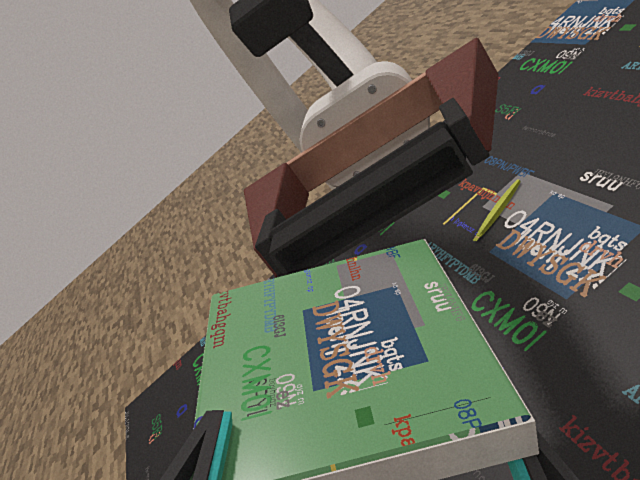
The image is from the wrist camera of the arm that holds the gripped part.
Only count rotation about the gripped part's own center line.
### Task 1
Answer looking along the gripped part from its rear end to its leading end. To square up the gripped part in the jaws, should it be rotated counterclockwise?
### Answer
no
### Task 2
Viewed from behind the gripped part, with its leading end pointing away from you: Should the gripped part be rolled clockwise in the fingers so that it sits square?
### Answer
yes
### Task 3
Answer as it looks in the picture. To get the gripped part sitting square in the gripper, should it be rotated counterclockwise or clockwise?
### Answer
clockwise
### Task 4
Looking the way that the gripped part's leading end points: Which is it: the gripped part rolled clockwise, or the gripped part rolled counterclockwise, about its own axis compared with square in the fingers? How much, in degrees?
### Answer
14° counterclockwise
